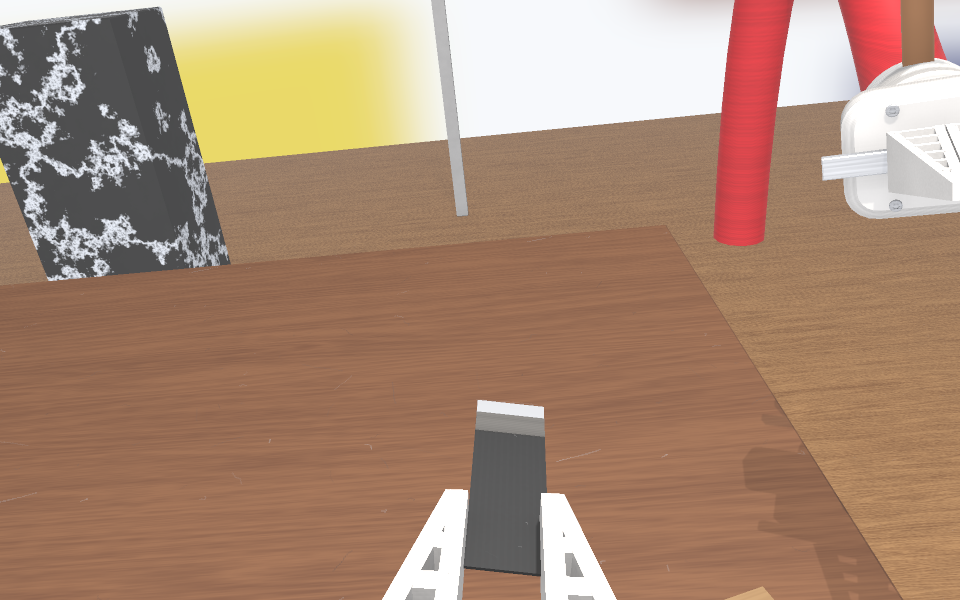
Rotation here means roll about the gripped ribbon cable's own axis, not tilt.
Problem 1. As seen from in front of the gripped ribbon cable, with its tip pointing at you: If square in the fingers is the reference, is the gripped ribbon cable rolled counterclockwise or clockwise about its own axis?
Counterclockwise

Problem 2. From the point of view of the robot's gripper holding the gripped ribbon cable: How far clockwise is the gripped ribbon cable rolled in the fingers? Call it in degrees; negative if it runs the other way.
5
